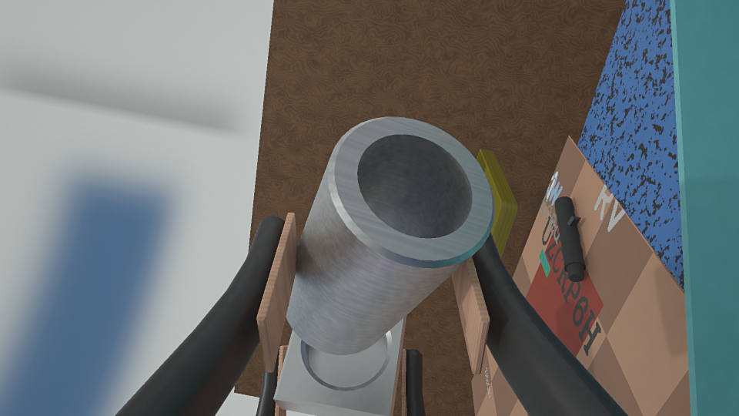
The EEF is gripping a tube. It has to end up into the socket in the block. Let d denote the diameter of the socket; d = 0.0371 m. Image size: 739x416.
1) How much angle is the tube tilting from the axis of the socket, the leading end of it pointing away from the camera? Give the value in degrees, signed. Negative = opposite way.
7

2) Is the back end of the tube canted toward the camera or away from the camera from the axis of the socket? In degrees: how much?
Toward, 7°

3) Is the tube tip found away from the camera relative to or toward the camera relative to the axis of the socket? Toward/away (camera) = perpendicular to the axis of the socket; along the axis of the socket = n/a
Toward

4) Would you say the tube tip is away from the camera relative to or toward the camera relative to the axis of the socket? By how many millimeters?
Toward, 9 mm

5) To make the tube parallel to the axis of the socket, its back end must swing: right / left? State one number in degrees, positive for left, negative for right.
16

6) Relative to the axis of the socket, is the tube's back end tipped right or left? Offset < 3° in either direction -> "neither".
Right

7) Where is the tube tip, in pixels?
(339, 297)

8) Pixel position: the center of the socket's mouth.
(346, 343)

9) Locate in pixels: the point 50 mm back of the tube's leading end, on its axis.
(387, 225)

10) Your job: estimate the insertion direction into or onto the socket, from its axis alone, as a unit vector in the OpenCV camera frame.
[0.00, 0.57, 0.82]

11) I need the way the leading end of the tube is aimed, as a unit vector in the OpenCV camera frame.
[-0.28, 0.49, 0.82]

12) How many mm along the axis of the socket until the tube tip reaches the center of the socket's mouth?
68 mm

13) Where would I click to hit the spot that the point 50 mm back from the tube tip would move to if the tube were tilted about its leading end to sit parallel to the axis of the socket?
(327, 208)

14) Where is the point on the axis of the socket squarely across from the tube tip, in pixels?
(337, 272)

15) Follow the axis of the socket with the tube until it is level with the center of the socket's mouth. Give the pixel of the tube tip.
(347, 363)
